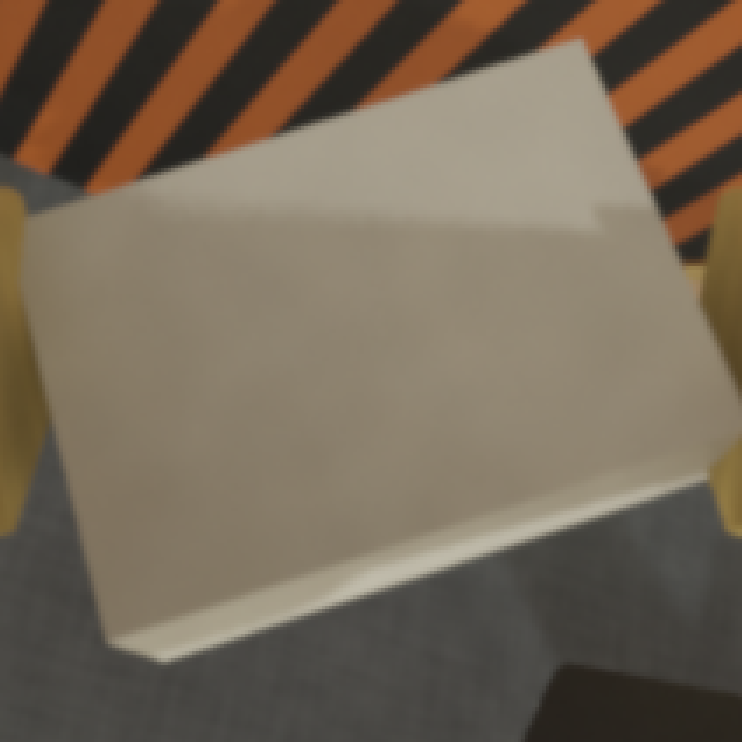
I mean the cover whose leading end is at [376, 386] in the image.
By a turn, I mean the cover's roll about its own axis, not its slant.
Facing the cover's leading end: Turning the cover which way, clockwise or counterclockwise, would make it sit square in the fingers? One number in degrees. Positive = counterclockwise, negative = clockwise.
18
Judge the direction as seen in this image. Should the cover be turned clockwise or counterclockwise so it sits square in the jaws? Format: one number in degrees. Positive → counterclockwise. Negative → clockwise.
-18
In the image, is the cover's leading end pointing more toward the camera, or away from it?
away
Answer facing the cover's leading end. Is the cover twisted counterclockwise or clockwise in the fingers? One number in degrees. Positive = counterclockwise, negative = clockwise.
-18
